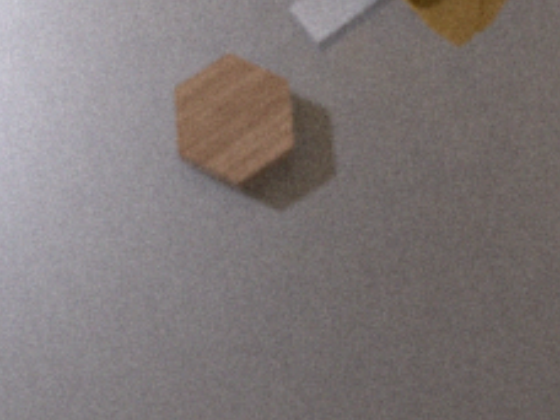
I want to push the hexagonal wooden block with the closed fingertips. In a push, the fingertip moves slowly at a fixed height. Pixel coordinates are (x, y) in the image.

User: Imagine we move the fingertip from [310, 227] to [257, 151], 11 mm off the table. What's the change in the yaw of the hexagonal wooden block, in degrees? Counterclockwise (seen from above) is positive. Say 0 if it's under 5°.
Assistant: 0
